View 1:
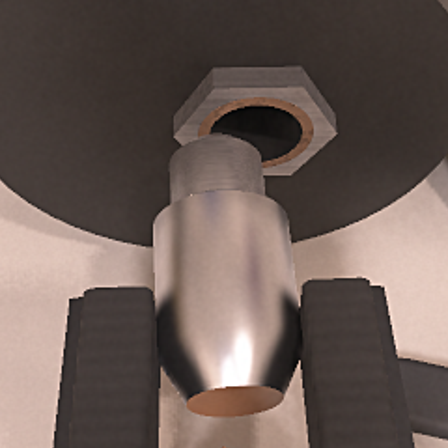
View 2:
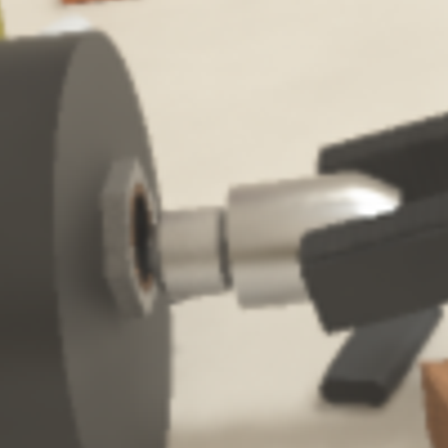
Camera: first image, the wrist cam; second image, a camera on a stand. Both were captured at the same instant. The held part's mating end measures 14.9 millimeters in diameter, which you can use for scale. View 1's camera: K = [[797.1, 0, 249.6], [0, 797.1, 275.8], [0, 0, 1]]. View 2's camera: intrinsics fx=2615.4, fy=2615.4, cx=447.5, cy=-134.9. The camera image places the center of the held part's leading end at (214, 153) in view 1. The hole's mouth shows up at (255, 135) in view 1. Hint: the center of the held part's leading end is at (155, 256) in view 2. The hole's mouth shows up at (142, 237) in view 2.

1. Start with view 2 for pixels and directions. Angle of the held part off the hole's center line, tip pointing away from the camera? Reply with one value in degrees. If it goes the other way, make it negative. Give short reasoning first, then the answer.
If it were straight, the held part would be seen about 78° from end-on
It's seen about 80° from end-on
Its back end leans 80 - 78 = 2° farther from the camera, so its tip points closer to the camera
Final answer: -2

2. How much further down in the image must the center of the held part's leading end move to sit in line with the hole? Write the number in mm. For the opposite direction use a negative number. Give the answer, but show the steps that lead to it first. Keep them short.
Tip at (155, 256), hole at (142, 237)
Gap along the axis ≈ 3.2 mm
Pushed straight in, it lands at (136, 258)
Its miss has a component of 20.3 px down in the image
Scale that way ≈ 5.95 px/mm
Offset = 20.3 / 5.95 = 3.4 mm
Final answer: -3.4

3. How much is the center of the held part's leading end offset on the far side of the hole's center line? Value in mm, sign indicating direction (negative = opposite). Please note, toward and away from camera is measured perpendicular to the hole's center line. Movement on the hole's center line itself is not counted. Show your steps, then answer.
View 2: tip at (155, 256), hole at (142, 237)
View 1: tip at (214, 153), hole at (255, 135)
Let g be the gap along the axis, d the offset away from view 2's camera, and s the offset downward in view 2
s ≈ 3.4 mm
In view 2 it looks 1.8 mm out along the axis: 0.98 g + 0.21 d = 1.8
In view 1 it looks -6.9 mm across the axis (right is positive): 0.86 d - 0.52 s = -6.9
Solving: g = 3.1 mm, d = -6.0 mm
Final answer: -6.0

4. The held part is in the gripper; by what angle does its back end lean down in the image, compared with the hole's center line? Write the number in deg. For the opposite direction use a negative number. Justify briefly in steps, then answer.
Tip at (155, 256)
20 mm back along its center line: (272, 243)
If it were straight, that would be at (272, 245)
The difference has a component of 1.8 px up in the image
At about 6.02 px/mm, that's 1.8 / 6.02 = 0.3 mm
Its back end leans asin(0.3 / 20) = 1° that way, so its tip points down in the image
Final answer: -1
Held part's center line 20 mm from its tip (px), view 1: (223, 261)
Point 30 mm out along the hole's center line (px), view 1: (266, 300)
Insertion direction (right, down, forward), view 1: [-0.05, -0.89, 0.46]
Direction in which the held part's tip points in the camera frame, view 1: [-0.09, -0.89, 0.45]
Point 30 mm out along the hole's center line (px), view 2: (315, 220)
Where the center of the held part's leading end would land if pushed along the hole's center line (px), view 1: (214, 137)

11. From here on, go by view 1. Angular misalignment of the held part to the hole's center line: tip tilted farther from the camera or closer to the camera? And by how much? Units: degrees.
0°
